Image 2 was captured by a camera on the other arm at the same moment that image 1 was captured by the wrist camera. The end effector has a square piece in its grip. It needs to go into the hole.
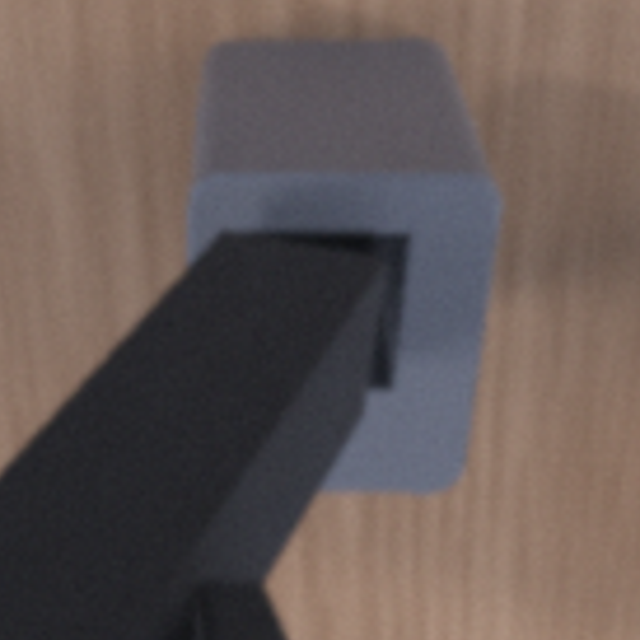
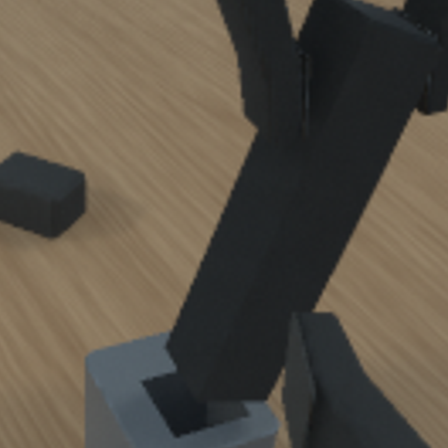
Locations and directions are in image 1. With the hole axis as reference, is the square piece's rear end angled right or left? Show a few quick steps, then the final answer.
Tip at [297, 319]
50 mm back along its center line: [173, 489]
If it were straight, that would be at [307, 499]
The difference has a component of 133.8 px left
At about 8.79 px/mm, that's 133.8 / 8.79 = 15.2 mm
Its rear end leans asin(15.2 / 50) = 18° that way, so its tip points right
So: Left
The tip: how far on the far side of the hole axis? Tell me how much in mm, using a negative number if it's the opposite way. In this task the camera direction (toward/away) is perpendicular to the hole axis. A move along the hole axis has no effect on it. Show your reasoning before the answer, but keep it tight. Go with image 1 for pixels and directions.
Image 1: tip at [297, 319], hole at [317, 313]
Image 2: tip at [213, 377], hole at [195, 397]
Let g be the gap along the axis, d the offset away from image 1's camera, and s the offset to the right in image 1
s ≈ -2.9 mm
In image 1 it looks 0.6 mm out along the axis: 0.4 g + 0.92 d + 0.01 s = 0.6
In image 2 it looks 6.2 mm out along the axis: 0.71 g + 0.55 d - 0.44 s = 6.2
Solving: g = 9.7 mm, d = -3.5 mm
So: -3.5
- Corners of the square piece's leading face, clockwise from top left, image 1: [233, 236], [380, 262], [359, 401], [220, 372]
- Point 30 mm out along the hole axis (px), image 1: [325, 406]
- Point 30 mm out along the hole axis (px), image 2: [205, 318]
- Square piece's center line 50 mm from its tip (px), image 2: [284, 227]
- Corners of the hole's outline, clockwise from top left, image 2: [140, 380], [213, 360], [251, 415], [175, 438]
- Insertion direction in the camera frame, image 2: [-0.06, 0.73, 0.69]
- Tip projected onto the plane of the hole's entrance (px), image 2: [210, 402]
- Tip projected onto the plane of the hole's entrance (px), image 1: [295, 292]
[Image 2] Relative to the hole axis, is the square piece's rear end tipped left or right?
Right
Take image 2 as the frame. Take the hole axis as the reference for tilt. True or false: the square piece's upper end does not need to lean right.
true
